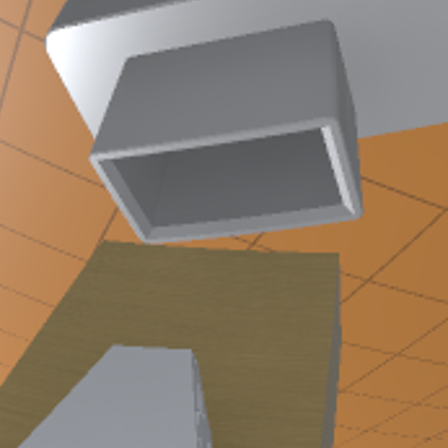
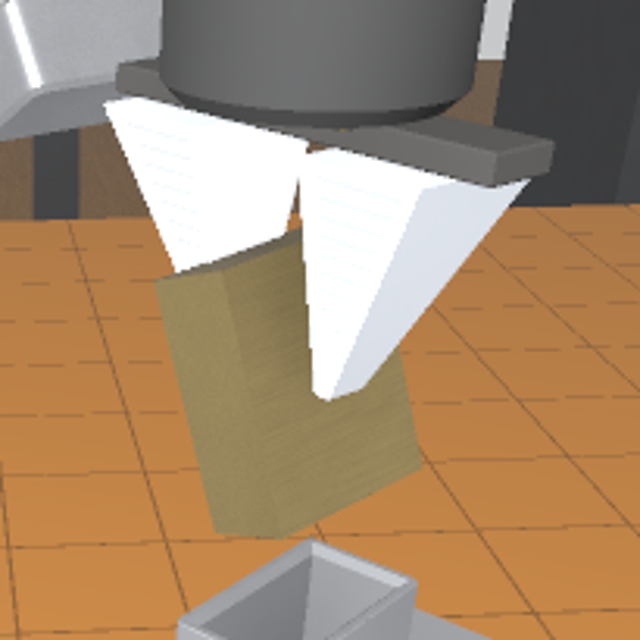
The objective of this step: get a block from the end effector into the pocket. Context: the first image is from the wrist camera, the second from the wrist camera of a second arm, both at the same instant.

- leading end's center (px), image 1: (222, 295)
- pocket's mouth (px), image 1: (227, 190)
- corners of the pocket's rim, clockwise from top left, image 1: (109, 165), (321, 135), (344, 210), (151, 234)
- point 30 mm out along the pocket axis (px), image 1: (212, 313)
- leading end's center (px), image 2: (319, 500)
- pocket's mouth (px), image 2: (300, 599)
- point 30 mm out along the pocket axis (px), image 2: (313, 482)
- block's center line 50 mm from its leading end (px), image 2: (269, 275)
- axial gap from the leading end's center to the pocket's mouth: 25.5 mm
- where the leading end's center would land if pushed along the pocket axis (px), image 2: (307, 600)
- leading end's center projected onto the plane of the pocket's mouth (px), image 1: (233, 194)

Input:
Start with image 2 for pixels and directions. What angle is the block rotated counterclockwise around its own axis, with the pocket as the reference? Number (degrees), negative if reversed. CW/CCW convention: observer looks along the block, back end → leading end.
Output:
-10

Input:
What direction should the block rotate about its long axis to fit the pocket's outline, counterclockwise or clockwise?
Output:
counterclockwise

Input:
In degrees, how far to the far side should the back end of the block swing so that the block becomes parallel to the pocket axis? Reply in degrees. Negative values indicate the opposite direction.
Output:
-10

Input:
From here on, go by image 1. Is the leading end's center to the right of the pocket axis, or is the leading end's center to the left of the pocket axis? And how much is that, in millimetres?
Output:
right, 1.5 mm
